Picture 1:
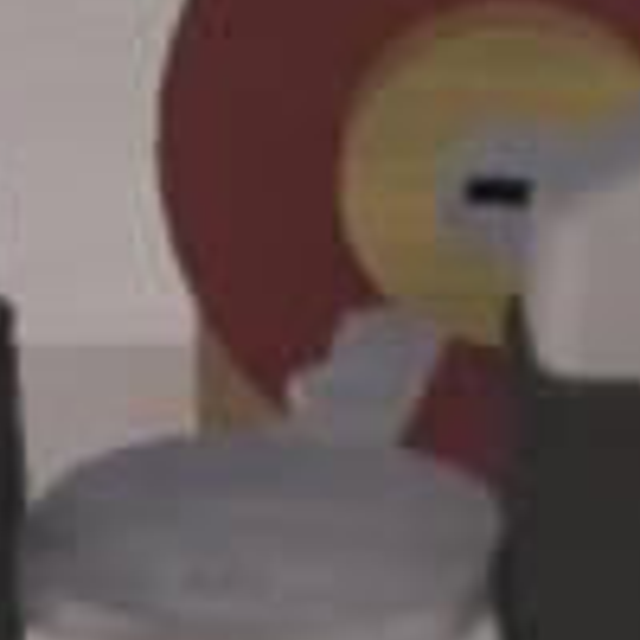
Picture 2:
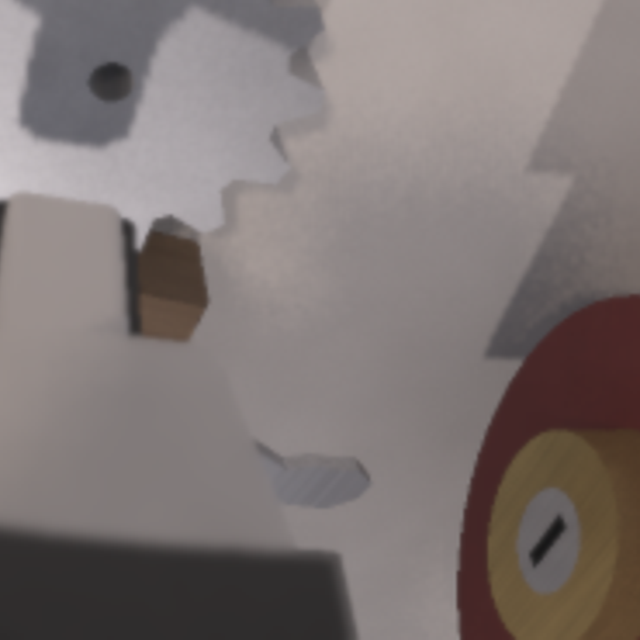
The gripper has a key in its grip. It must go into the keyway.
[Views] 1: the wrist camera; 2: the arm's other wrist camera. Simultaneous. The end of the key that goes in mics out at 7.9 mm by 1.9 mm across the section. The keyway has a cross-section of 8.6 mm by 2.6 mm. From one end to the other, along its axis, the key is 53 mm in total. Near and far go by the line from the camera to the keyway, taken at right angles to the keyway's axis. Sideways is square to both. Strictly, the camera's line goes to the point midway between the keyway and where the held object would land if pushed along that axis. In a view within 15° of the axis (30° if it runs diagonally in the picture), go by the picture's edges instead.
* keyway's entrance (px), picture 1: [517, 192]
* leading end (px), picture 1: [394, 320]
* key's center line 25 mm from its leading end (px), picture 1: [320, 444]
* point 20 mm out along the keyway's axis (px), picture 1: [531, 273]
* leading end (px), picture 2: [364, 484]
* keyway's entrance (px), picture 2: [547, 541]
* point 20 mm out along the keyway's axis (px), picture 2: [404, 543]
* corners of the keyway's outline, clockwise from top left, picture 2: [560, 511], [567, 527], [535, 569], [528, 553]
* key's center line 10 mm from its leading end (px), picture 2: [286, 473]
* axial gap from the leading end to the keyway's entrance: 29 mm
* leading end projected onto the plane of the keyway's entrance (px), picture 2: [584, 485]
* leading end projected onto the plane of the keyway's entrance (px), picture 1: [394, 194]
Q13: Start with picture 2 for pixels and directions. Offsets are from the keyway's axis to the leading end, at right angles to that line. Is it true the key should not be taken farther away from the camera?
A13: No
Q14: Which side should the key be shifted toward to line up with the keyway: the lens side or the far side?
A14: the far side
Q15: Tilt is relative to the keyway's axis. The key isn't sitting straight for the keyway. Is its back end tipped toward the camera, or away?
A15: Toward
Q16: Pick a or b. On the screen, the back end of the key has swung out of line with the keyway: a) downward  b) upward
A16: b
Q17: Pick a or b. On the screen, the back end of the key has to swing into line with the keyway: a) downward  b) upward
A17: a
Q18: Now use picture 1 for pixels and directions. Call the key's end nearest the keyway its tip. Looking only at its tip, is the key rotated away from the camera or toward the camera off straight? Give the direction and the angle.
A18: Away from the camera, 5°
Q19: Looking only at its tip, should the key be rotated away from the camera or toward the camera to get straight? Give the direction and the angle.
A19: Toward the camera, 5°
